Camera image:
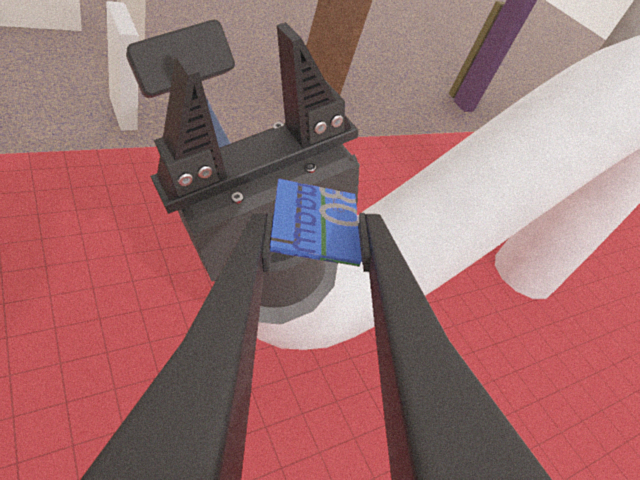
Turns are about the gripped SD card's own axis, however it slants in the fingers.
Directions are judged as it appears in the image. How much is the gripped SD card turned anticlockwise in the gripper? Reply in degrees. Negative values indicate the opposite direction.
-13

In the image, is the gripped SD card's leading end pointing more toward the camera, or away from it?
Away
